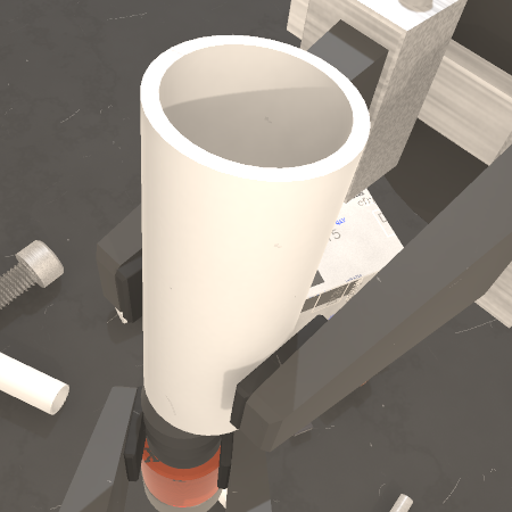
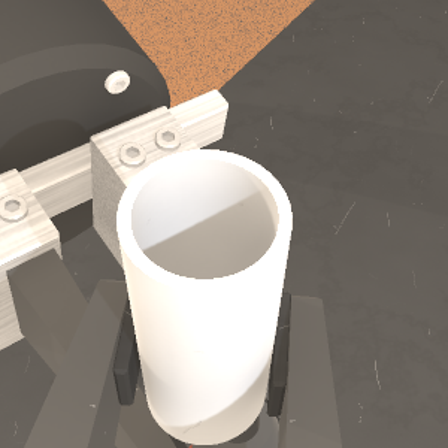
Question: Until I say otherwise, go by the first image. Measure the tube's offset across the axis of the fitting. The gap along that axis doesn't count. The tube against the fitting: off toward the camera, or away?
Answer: toward the camera

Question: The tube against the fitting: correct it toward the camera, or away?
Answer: away

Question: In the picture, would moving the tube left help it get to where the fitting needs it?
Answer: Yes

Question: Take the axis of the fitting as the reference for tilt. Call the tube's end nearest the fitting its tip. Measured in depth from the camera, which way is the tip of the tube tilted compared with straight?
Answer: Toward the camera

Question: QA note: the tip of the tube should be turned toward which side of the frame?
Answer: Right

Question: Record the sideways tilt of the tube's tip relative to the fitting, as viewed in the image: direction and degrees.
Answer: Left, 3°

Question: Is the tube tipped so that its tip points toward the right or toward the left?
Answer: Its tip points toward the left.
